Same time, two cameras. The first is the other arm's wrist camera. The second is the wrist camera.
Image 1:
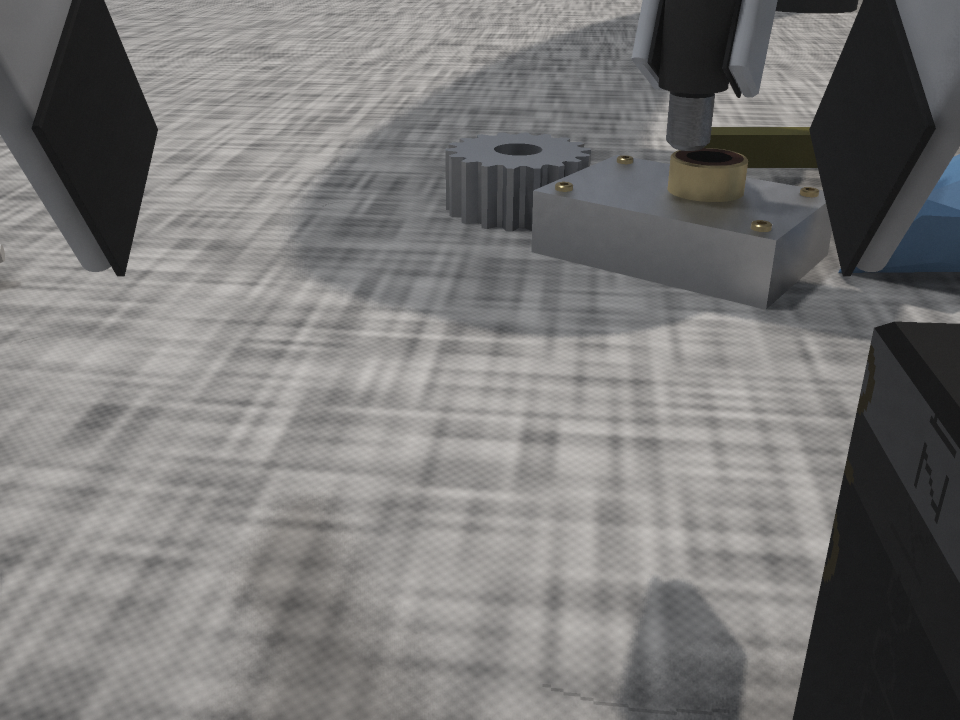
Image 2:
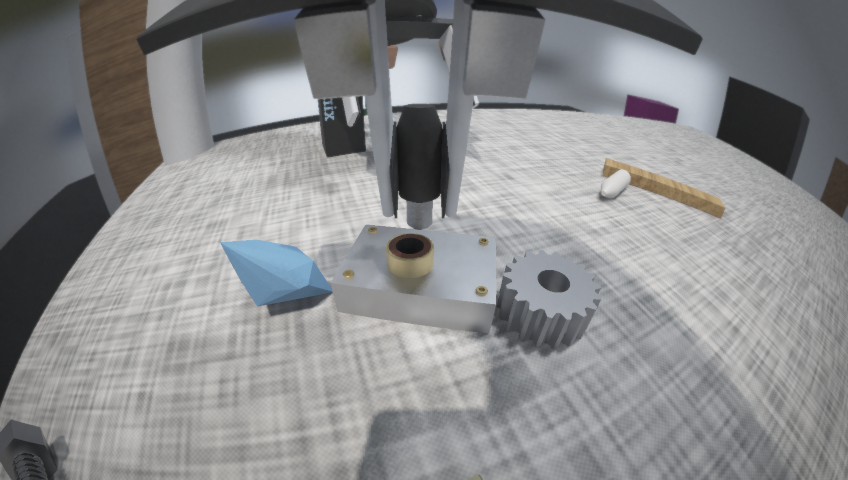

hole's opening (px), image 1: (709, 156)
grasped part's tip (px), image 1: (687, 146)
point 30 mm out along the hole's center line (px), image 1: (723, 27)
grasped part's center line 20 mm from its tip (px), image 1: (695, 59)
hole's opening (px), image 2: (409, 245)
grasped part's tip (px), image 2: (419, 225)
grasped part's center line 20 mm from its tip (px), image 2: (419, 178)
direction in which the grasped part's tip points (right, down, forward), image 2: [0.00, 0.83, 0.56]
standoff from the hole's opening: 3.9 mm
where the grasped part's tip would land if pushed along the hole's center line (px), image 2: (419, 233)
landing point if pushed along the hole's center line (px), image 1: (685, 163)

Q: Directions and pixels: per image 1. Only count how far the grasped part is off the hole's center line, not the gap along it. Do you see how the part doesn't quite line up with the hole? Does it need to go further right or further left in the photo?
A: It needs to go further right.

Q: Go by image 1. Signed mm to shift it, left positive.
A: -5.4 mm

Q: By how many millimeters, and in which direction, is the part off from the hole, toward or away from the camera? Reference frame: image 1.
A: 7.6 mm toward the camera

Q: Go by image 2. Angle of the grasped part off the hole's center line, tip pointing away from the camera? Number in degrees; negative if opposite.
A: -1.4

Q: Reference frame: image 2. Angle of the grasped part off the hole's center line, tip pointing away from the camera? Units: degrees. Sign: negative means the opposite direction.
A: -1.4
